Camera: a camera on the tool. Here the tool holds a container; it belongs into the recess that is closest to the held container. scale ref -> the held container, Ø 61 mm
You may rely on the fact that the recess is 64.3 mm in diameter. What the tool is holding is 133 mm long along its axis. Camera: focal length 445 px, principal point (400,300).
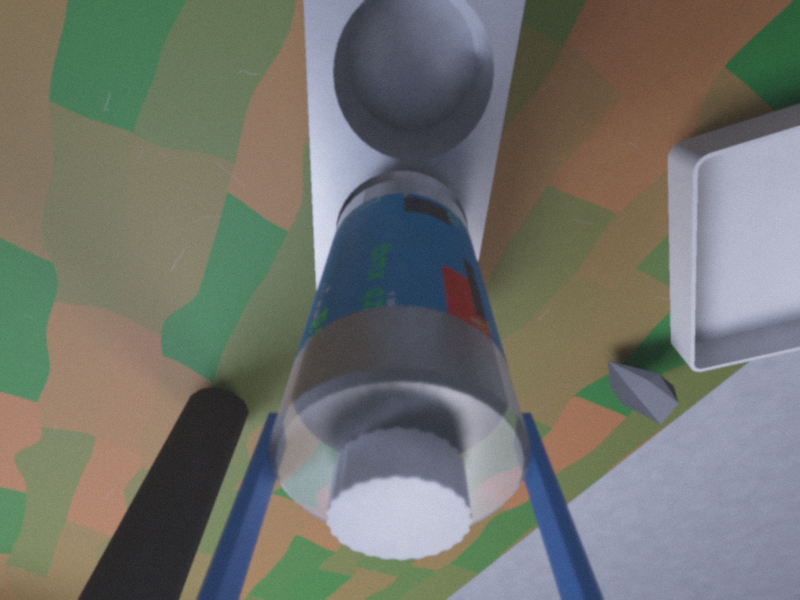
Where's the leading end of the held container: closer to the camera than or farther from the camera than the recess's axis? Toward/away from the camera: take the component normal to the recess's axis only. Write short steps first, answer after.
Leading end at (402,243), recess at (401,236)
Gap along the axis ≈ 12.3 mm
Pushed straight in, it lands at (402,232)
Its miss has a component of 4.4 px closer to the camera
Scale that way ≈ 1.9 px/mm
Offset = 4.4 / 1.9 = 2.3 mm
Answer: closer
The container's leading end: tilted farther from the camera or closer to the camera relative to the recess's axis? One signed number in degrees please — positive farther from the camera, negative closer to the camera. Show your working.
If it were straight, the container would be seen about 26° from end-on
It's seen about 26° from end-on
Its tail end leans 26 - 26 = 0°
Answer: 0
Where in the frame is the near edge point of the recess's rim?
(402,170)
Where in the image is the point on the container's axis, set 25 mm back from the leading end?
(401,270)
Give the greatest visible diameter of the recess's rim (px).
132
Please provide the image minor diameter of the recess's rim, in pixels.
121
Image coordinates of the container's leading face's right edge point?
(464,244)
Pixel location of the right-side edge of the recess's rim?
(468,237)
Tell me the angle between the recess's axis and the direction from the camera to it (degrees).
25
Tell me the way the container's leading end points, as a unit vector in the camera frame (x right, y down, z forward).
[0.01, -0.55, 0.84]
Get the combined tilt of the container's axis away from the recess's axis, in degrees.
0
